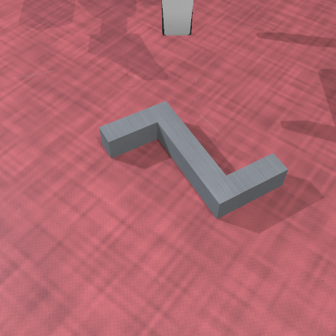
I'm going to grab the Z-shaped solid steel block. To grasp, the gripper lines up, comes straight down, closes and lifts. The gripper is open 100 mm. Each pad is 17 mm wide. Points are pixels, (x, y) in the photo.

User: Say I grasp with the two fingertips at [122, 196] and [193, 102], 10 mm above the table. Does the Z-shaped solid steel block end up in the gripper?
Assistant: Yes.
